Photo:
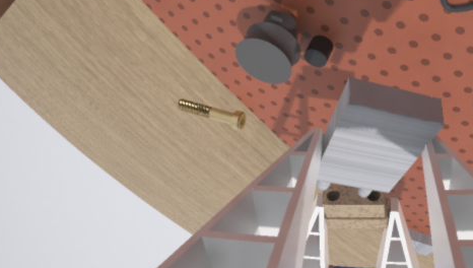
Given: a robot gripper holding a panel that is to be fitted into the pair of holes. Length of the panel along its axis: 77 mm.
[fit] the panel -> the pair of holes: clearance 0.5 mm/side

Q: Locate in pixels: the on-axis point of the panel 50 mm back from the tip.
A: [374, 138]
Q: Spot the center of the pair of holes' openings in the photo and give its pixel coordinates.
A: [353, 195]
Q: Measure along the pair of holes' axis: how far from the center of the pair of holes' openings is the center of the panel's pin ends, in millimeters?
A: 10.7 mm
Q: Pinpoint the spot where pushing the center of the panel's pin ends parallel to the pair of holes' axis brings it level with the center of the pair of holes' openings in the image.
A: [344, 197]
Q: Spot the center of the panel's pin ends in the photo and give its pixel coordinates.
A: [342, 188]
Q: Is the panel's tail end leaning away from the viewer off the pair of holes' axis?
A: No
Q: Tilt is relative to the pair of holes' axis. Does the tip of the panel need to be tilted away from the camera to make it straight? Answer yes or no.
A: no
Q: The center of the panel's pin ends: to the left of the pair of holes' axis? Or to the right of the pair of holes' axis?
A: Left
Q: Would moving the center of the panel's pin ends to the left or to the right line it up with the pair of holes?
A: Right
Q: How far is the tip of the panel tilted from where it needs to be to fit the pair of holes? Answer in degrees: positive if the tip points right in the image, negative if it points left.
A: -21°
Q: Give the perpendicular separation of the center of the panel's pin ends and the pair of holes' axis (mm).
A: 4.7 mm
